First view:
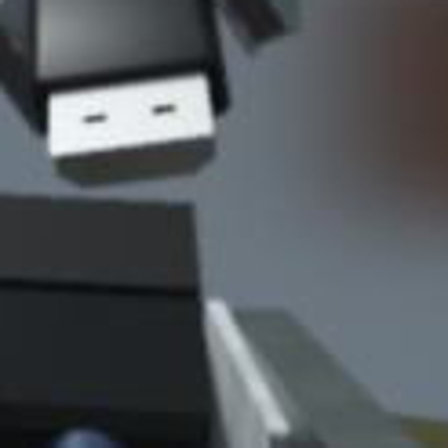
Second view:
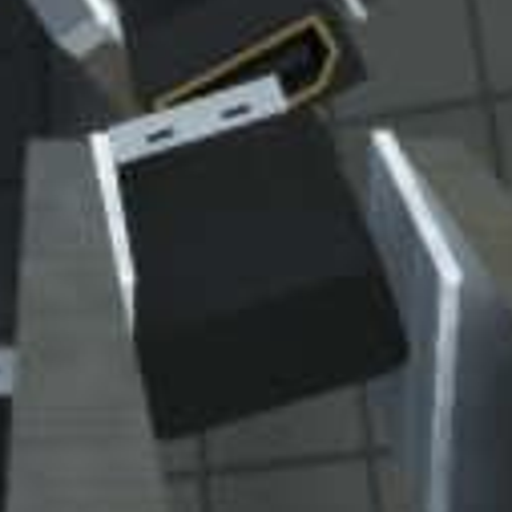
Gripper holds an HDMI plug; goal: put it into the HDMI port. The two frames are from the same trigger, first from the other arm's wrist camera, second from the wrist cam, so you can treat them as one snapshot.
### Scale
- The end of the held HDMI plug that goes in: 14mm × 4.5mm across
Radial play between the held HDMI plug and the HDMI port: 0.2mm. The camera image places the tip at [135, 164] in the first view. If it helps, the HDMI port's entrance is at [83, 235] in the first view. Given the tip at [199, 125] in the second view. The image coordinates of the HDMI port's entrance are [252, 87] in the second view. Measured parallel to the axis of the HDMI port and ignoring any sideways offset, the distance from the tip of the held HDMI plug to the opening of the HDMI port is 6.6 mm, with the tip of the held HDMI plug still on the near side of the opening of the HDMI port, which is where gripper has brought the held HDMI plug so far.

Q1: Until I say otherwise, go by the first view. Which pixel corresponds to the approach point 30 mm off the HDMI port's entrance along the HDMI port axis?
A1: [80, 30]
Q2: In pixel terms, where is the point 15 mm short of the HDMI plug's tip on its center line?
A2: [127, 61]
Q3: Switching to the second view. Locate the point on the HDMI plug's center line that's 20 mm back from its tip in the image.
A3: [236, 252]
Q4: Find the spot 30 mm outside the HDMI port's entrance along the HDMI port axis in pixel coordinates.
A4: [314, 278]
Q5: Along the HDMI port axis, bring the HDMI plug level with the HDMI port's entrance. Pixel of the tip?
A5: [190, 89]
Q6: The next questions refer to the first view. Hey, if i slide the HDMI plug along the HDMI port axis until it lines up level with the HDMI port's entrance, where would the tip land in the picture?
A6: [138, 215]
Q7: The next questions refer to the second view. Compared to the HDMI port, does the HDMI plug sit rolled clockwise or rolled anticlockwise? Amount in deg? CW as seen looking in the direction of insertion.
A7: 12.2° clockwise
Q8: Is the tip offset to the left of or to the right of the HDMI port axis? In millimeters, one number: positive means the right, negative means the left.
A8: -5.0
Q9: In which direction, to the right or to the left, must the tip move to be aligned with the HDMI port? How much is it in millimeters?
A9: 5.0 mm right
